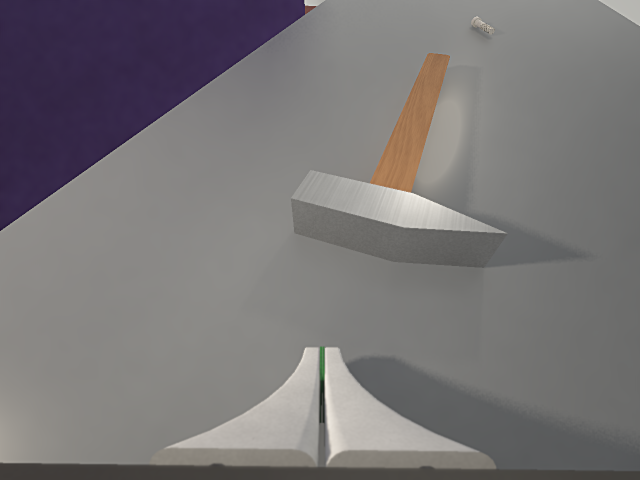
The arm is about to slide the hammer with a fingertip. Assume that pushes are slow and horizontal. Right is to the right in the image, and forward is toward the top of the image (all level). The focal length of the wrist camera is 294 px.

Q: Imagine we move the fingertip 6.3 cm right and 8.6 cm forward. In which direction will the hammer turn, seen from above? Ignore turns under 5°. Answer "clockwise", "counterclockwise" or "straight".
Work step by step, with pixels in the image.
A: The push goes from [322, 364] to [431, 210].
In the image, it goes mostly up.
The center of mass is at [381, 198]. Projected to the push's height, it's at [380, 206].
The push's line passes right of the center of mass.
Pushing up, right of the center of mass, turns it counterclockwise.
Answer: counterclockwise

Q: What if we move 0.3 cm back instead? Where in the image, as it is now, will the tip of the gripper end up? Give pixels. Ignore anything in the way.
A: [322, 372]

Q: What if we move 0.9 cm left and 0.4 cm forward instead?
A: [300, 355]

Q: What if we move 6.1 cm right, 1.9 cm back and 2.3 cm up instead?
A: [542, 404]
